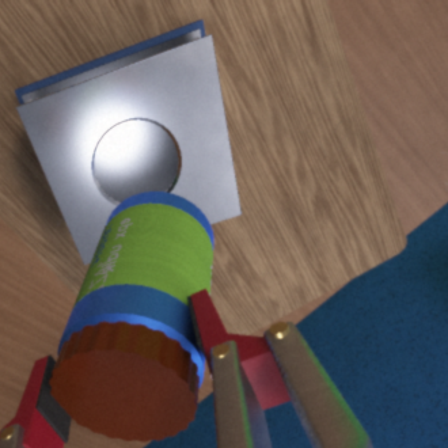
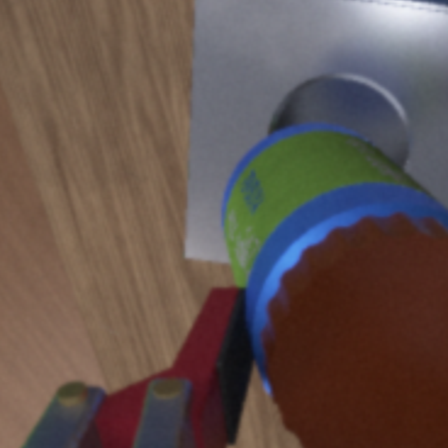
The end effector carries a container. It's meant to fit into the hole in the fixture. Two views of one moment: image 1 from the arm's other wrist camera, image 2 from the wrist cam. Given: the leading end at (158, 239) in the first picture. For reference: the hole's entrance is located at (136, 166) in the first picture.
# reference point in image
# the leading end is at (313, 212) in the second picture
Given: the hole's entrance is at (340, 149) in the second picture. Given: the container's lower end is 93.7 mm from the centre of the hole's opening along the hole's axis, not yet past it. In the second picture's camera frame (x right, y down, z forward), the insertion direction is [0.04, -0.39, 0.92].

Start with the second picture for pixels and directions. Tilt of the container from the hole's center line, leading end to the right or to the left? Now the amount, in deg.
17° left

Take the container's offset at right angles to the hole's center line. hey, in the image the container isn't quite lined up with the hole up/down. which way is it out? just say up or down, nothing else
up
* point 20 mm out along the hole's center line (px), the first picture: (140, 177)
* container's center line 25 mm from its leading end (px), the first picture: (151, 272)
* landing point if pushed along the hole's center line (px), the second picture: (340, 141)
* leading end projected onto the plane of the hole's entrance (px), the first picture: (138, 171)
